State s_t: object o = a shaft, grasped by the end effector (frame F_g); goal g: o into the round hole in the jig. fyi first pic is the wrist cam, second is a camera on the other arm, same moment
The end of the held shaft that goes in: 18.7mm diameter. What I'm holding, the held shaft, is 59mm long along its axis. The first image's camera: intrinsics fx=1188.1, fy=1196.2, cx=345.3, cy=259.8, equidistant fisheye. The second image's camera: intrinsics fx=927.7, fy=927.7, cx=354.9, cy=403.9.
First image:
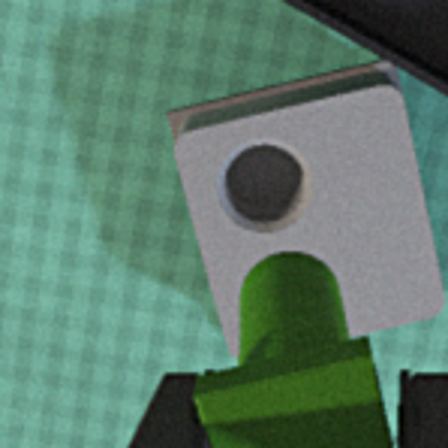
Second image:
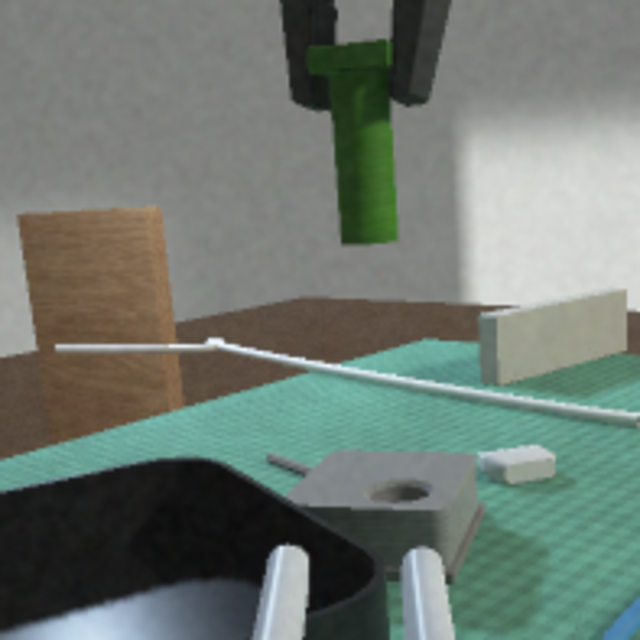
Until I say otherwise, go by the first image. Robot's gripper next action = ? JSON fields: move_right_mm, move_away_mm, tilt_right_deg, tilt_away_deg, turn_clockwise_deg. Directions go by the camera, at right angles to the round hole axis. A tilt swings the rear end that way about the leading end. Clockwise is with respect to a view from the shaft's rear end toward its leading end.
{"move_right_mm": -3.9, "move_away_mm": 2.2, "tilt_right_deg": 0, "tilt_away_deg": 0, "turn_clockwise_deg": 0}
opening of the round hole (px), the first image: [264, 186]
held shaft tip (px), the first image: [290, 299]
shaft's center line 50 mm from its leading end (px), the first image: [301, 424]
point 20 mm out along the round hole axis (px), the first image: [265, 209]
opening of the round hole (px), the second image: [398, 490]
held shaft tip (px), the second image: [369, 242]
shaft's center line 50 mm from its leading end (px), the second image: [359, 80]
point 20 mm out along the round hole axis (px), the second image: [395, 434]
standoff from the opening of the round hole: 85.1 mm
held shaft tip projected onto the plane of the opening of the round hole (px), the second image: [385, 491]
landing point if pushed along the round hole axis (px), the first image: [279, 176]

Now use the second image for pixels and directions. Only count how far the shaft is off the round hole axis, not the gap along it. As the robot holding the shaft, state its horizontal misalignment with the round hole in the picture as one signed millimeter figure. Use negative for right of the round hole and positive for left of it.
+4.5 mm
